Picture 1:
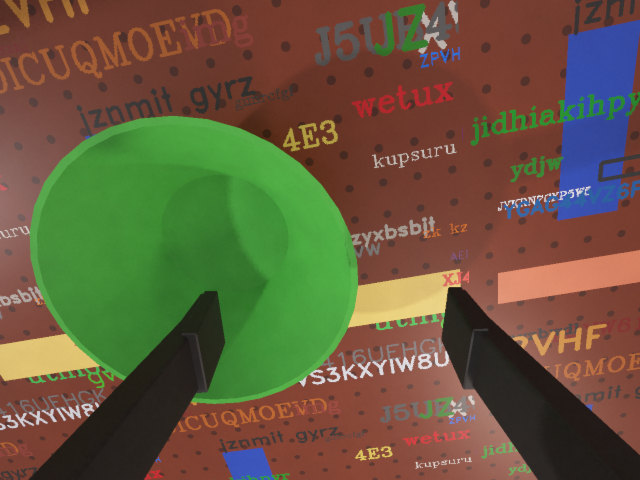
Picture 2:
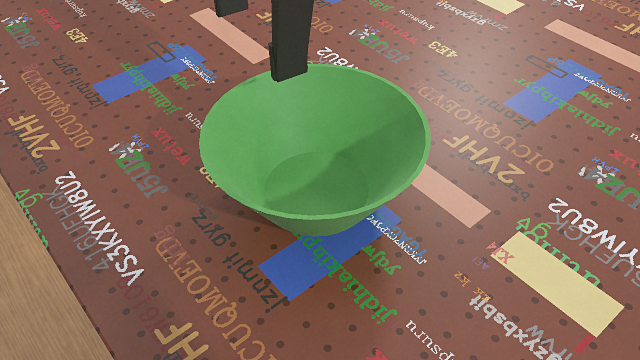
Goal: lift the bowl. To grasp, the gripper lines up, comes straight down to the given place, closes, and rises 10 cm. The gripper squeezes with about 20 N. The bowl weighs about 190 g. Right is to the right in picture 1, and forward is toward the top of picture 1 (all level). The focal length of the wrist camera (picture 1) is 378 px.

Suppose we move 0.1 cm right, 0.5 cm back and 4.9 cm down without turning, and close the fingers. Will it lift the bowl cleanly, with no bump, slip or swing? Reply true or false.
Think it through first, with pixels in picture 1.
Open fingertips: (246, 272) and (417, 269)
Their height above the table: 5.8 cm
Way in: clear.
The fingers overlap it by 0.9 cm from their tips.
Width at the pads: 1.0 cm
Once gripped, the pads press on it about 15° from head-on.
Weight: about 190 g
Center of mass: (215, 253), 8.0 cm horizontally from the middle of where it's gripped
That's more twist than the pads can resist.
Answer: false

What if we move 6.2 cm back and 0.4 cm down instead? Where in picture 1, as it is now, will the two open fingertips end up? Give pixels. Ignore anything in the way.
(237, 418) and (424, 416)

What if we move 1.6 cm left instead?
(183, 317) and (405, 314)

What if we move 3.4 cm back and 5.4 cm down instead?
(250, 311) and (408, 309)

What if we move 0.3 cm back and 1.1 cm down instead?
(228, 310) and (436, 306)

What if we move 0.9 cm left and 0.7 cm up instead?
(195, 328) and (427, 325)

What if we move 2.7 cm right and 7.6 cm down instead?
(298, 243) and (452, 240)

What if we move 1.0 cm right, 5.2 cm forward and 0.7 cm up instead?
(228, 202) and (499, 197)

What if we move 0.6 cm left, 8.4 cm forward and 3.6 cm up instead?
(126, 114) and (512, 105)
